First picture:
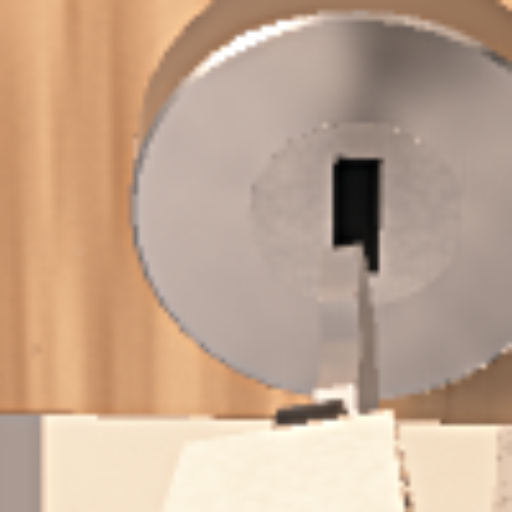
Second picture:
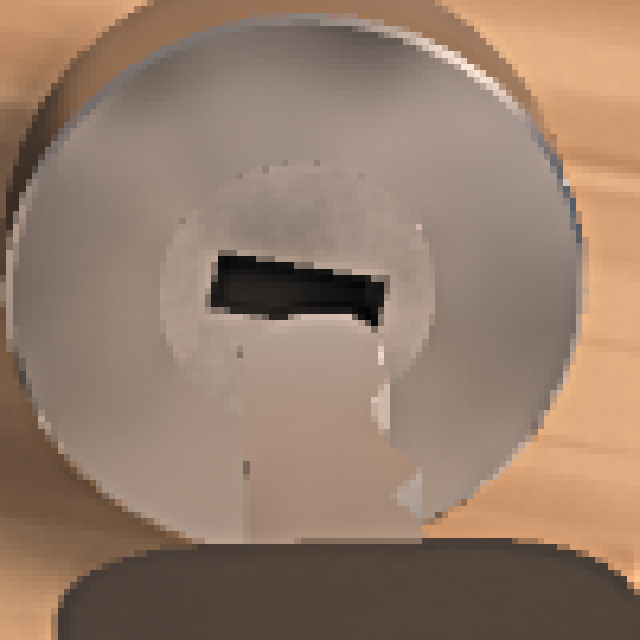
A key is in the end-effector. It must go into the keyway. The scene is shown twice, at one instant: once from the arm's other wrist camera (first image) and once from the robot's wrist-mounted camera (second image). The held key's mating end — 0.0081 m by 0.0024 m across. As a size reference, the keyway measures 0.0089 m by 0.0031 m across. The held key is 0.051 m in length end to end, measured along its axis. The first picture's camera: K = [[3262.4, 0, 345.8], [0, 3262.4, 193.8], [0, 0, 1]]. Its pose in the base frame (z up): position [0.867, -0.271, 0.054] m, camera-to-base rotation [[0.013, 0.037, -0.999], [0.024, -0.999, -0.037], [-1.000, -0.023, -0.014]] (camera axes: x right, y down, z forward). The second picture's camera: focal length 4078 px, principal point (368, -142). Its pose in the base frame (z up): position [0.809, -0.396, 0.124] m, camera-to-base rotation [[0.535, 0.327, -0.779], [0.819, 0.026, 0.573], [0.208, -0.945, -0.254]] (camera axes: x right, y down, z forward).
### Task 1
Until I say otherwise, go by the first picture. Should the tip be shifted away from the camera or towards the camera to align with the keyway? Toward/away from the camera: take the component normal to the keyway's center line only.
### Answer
Away
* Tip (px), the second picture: (323, 336)
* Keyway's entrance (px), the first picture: (356, 216)
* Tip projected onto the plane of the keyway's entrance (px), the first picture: (346, 206)
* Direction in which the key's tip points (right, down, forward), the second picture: [-0.04, -0.27, 0.96]
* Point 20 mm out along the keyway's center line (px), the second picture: (326, 458)
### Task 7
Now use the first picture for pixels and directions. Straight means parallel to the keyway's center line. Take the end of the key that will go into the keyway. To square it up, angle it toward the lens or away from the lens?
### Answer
Away from the lens
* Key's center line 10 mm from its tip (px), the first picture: (346, 354)
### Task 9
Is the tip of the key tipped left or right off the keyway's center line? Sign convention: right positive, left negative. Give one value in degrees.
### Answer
-0.1
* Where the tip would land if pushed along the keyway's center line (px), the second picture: (313, 283)
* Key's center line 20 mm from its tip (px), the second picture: (337, 508)
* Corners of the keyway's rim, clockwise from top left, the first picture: (334, 156), (382, 157), (378, 274), (330, 273)
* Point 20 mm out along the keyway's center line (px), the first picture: (357, 386)
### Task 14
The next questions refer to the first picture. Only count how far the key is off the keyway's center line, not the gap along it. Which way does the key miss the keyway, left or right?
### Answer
left
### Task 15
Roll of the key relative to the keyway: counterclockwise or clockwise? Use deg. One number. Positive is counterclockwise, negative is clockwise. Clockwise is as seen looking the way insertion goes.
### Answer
+12.5
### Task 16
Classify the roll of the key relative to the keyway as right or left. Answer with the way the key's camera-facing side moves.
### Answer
Left
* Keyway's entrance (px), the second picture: (297, 293)
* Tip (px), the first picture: (346, 262)
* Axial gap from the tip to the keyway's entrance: 6.9 mm
